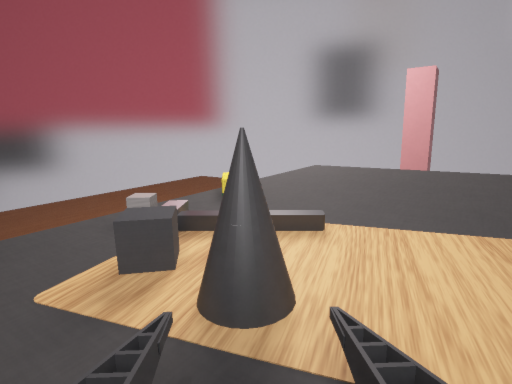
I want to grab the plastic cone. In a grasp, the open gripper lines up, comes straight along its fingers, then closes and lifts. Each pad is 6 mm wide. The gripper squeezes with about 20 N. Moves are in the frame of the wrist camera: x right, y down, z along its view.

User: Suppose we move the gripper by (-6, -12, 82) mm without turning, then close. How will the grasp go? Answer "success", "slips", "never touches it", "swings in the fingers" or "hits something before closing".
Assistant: success
